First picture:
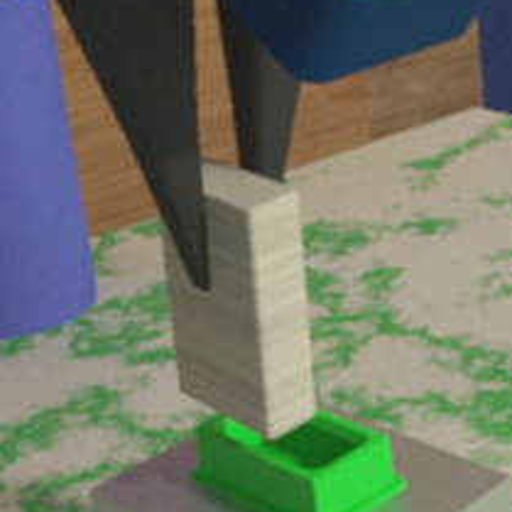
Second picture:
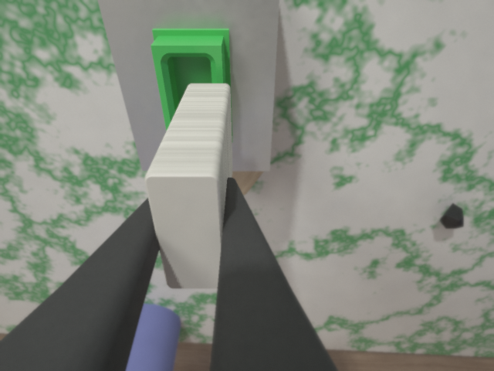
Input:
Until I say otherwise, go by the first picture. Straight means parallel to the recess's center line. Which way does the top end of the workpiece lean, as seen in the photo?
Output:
Right
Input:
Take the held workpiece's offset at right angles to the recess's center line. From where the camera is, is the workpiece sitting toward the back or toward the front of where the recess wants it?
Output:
front
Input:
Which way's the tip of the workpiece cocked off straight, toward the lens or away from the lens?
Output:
Away
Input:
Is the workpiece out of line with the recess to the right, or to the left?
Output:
left
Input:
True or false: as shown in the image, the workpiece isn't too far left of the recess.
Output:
False
